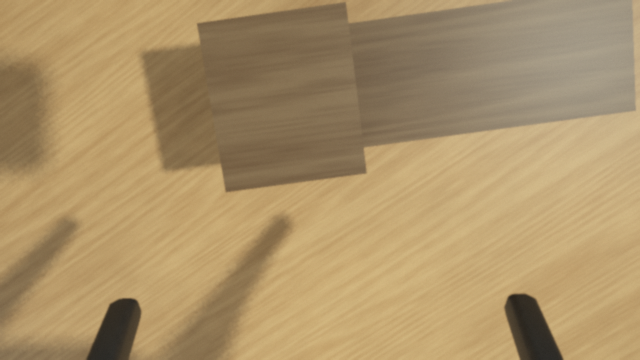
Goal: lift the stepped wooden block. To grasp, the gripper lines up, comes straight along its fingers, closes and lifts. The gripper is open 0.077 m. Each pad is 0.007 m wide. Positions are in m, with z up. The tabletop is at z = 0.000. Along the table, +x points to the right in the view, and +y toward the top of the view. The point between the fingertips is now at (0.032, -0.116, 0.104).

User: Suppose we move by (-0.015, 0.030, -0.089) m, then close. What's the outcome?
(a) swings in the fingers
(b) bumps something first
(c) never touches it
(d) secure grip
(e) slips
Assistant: d

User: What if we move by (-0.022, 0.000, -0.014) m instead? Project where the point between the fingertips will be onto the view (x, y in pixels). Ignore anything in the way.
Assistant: (230, 280)

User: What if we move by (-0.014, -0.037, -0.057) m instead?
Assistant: (279, 339)

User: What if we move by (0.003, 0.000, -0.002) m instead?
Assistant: (338, 300)

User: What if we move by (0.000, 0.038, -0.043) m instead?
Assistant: (322, 112)

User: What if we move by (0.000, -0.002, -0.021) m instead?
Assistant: (322, 277)

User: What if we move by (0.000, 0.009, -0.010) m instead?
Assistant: (322, 247)
